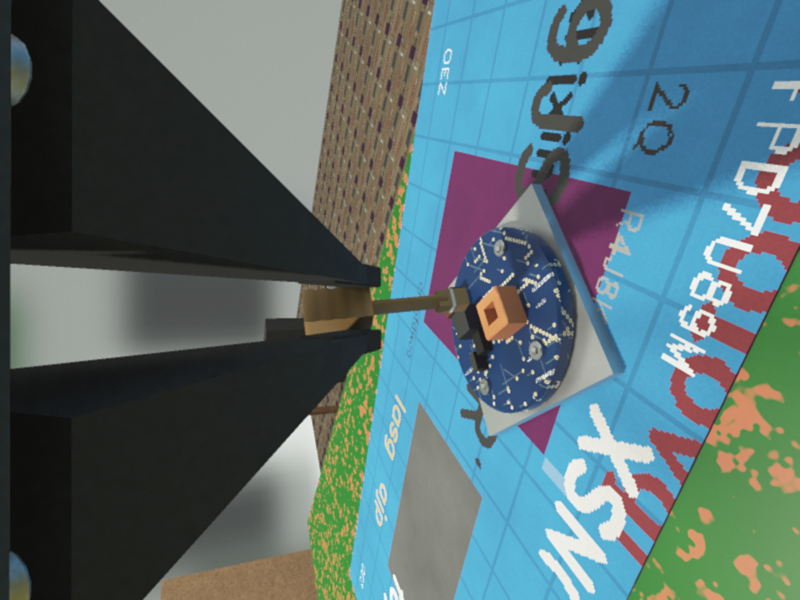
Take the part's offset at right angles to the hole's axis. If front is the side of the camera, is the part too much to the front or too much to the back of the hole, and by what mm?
Too much to the front, 3.6 mm.
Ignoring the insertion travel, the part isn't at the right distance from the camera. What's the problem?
It's too close to the camera.
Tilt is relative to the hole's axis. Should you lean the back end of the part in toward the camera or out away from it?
toward
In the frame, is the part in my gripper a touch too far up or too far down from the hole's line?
up
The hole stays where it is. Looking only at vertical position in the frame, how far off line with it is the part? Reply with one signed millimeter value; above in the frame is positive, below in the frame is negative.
+4.9 mm
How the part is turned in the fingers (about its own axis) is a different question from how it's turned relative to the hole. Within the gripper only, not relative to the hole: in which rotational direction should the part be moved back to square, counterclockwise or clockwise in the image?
Clockwise
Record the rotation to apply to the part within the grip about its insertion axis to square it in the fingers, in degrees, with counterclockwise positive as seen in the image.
-25.3°
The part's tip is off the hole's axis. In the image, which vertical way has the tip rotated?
Up
